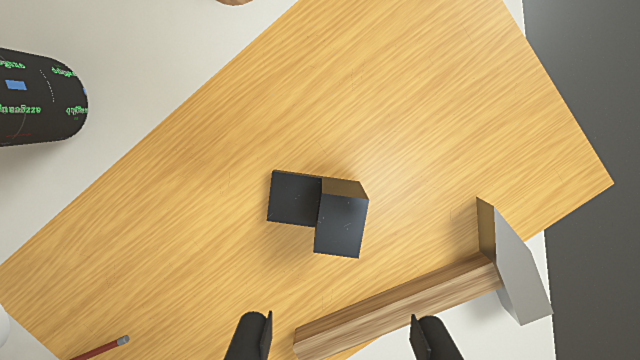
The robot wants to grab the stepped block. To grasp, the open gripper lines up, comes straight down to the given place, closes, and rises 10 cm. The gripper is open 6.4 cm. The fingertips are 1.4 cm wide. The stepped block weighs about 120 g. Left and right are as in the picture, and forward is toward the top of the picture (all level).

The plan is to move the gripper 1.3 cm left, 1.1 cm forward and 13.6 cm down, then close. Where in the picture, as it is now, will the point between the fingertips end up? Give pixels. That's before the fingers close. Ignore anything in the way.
[318, 211]

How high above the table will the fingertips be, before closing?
2.5 cm

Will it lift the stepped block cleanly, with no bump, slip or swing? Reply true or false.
false
